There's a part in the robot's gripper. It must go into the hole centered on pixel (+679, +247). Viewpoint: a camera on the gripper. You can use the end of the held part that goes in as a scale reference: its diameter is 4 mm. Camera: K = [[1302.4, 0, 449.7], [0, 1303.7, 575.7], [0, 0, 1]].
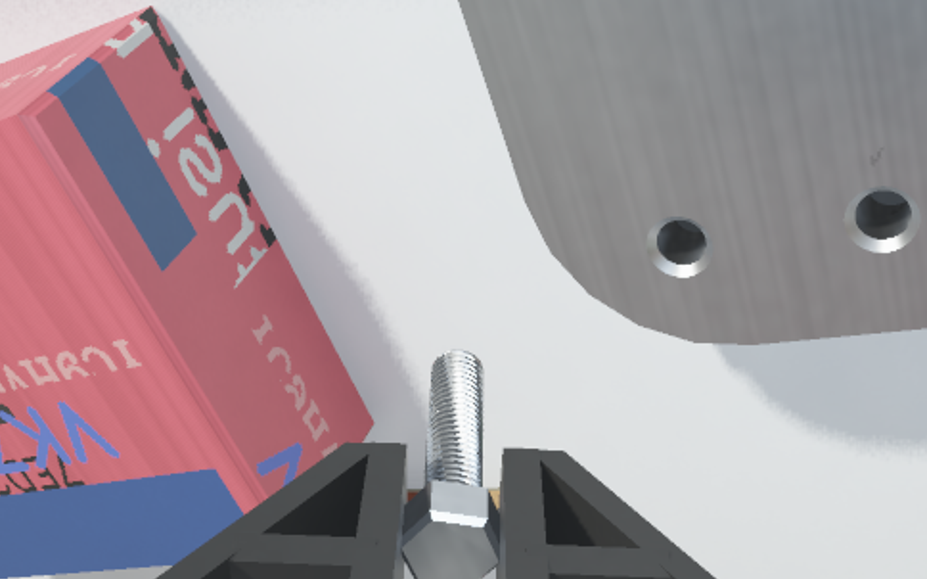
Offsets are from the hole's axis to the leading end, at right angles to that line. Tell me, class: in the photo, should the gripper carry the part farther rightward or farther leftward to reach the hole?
It should carry it farther rightward.

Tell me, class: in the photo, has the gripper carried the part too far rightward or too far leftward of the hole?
It has carried it too far leftward.

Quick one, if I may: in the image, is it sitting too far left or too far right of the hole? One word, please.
left

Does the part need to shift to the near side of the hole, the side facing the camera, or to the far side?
far

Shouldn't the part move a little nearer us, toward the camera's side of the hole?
No

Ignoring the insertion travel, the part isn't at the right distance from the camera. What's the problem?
It's too close to the camera.

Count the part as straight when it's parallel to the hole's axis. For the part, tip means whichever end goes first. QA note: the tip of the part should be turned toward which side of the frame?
Right

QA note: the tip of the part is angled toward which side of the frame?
Left

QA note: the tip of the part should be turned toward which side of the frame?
Right

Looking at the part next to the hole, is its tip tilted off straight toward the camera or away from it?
Its tip is tilted off away from the camera.

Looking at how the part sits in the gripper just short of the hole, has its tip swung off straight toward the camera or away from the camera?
Its tip has swung 9° away from the camera.

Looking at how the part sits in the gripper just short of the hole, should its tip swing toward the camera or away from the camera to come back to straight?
Its tip should swing 9° toward the camera.
